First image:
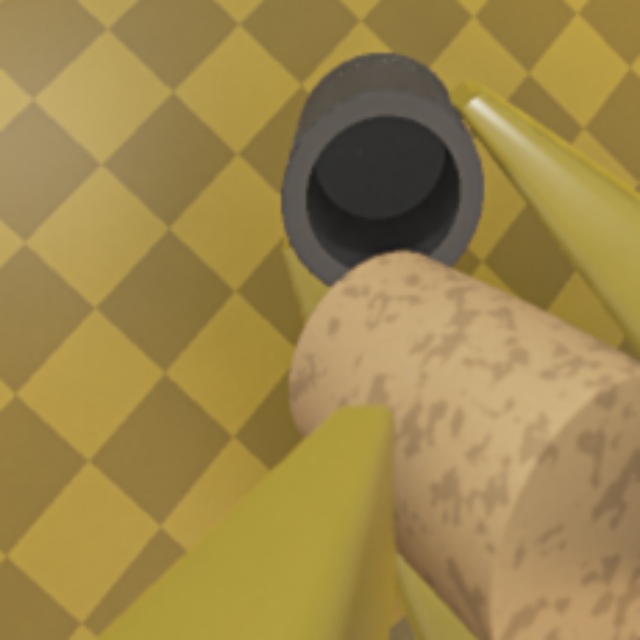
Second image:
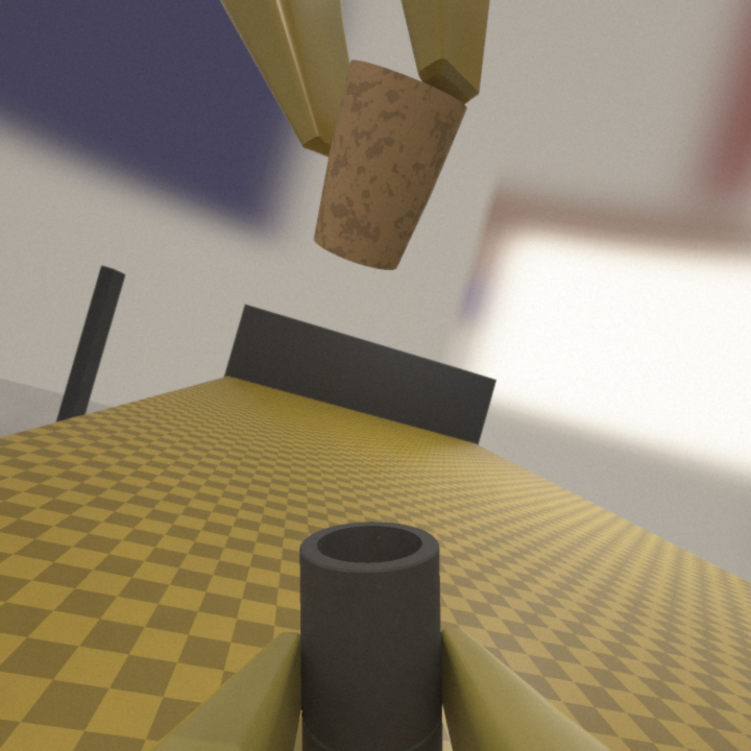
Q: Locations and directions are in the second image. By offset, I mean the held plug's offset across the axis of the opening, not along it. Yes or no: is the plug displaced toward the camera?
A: No
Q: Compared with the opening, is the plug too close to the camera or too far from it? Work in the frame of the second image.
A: Too far
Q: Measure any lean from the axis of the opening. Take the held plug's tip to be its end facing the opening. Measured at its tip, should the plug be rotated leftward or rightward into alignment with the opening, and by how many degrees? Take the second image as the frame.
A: Rightward, 19°
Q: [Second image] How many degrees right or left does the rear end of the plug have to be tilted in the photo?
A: 19° left.
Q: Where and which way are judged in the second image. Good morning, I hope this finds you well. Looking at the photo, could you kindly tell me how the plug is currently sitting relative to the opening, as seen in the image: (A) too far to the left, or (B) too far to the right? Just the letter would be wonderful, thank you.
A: A
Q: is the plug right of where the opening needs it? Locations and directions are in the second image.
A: no
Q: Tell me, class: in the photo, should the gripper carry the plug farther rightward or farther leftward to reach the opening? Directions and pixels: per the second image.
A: It should carry it farther rightward.
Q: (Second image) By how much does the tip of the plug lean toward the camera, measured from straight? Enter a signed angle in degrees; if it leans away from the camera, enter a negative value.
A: -28°
